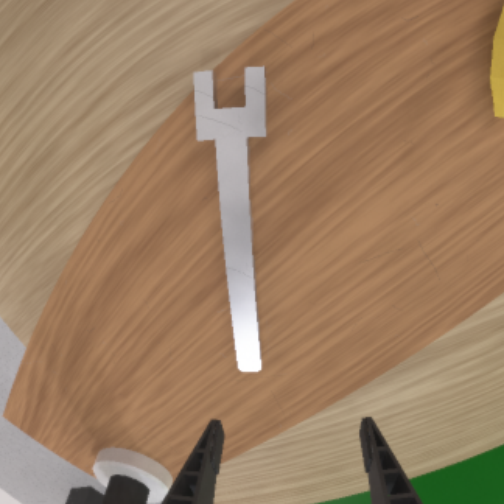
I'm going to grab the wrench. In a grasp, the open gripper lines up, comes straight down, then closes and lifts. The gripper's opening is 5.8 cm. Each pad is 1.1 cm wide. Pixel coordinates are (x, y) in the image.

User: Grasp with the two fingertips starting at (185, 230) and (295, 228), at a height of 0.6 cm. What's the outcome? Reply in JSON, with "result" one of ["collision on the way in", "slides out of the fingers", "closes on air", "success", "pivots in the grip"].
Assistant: {"result": "success"}
